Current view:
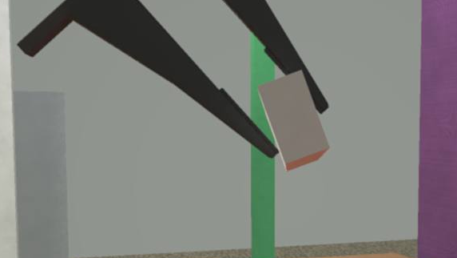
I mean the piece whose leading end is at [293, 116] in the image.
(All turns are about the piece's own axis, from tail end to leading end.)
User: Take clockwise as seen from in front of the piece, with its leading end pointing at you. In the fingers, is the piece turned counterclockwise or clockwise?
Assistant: Clockwise
